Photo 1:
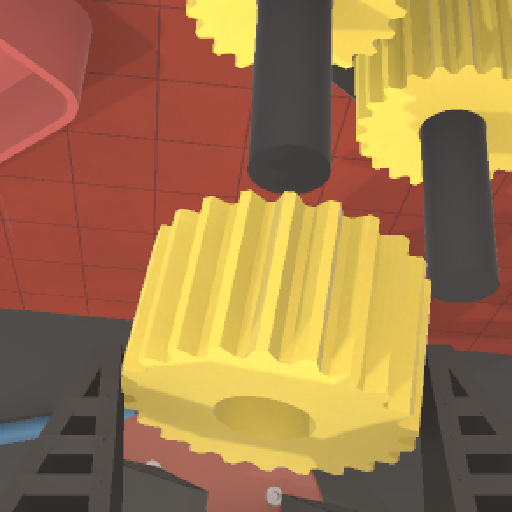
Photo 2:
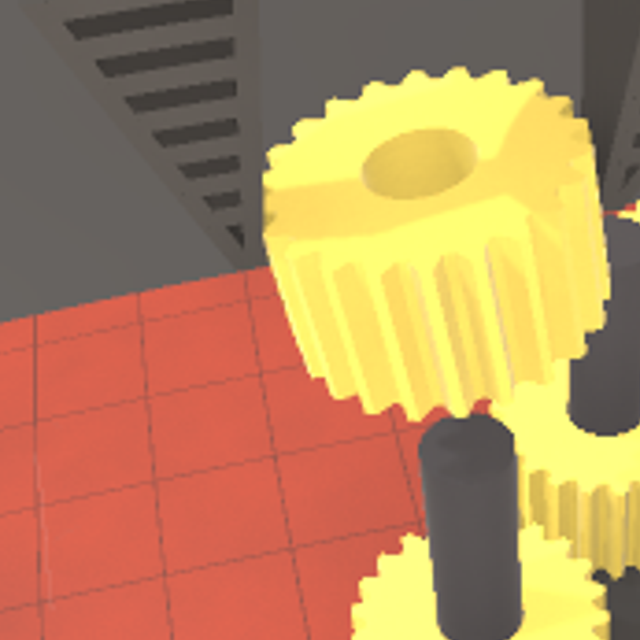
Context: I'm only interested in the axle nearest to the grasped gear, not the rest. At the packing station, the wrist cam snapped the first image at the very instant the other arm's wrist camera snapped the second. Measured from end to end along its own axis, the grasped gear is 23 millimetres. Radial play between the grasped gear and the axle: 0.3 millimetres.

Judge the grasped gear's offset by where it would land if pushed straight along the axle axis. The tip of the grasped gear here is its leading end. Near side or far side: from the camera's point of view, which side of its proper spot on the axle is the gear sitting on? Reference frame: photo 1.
Near side
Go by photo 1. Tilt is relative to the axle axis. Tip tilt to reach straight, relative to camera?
2° toward the camera.
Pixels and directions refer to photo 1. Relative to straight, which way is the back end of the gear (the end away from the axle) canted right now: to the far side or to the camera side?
Camera side
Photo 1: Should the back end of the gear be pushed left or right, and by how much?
Right, 7°
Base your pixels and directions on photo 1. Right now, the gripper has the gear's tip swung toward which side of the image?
Right
